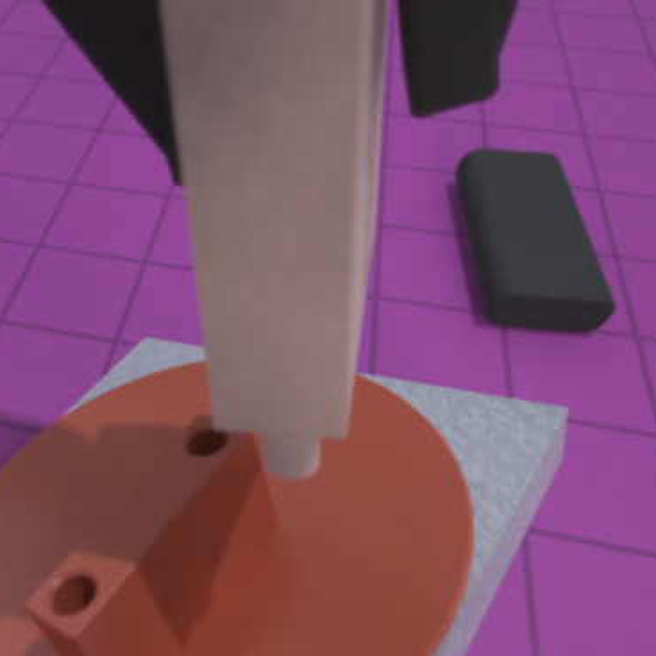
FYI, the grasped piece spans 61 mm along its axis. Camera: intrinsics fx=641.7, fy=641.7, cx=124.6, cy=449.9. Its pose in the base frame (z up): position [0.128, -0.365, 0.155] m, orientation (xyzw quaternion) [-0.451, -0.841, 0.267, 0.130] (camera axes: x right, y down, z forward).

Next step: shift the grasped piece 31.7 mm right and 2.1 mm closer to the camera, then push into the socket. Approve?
Not yet. That move goes the wrong way. Tilt the grasped piece's back end 9° left, pivoting on its leading end. Turn it 22° clockwise, as seen from its back end. Move the grasped piece 31.7 mm left and 2.1 mm closer to the camera. Then guide it straight in.

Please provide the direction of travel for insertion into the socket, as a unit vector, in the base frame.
[0.03, 0.39, -0.92]

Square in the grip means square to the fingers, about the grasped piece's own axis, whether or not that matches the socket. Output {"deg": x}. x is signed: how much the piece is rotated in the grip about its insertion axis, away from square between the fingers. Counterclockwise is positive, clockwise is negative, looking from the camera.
{"deg": -4}

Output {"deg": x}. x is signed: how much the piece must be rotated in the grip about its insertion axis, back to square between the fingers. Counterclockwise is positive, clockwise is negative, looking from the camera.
{"deg": 4}

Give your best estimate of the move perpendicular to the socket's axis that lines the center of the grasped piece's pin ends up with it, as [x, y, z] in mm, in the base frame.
[22.9, -20.6, -8.0]

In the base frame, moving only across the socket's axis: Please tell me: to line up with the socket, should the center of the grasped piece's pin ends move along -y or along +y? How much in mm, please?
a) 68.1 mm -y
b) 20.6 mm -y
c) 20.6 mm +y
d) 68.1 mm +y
b

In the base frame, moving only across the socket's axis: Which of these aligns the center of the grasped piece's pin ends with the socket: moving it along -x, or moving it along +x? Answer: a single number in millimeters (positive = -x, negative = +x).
-22.9

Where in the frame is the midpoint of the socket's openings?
(143, 510)

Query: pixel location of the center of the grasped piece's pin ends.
(309, 384)

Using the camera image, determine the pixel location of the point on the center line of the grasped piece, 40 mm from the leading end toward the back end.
(307, 100)

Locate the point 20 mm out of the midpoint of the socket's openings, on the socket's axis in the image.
(103, 423)

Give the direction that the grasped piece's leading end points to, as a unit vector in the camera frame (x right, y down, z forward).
[0.18, 0.76, 0.62]

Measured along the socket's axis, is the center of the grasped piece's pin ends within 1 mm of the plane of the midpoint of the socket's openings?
no

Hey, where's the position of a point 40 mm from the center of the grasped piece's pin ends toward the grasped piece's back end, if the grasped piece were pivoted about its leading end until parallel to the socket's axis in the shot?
(256, 116)

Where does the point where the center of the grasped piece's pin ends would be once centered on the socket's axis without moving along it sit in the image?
(118, 455)

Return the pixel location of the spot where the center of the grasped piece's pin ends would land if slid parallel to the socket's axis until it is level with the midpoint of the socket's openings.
(321, 445)
